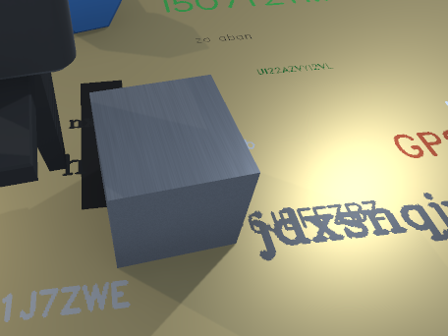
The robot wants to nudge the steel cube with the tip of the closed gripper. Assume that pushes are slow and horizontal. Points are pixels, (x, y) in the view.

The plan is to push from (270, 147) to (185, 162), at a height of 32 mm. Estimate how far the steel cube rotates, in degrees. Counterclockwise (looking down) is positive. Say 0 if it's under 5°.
0
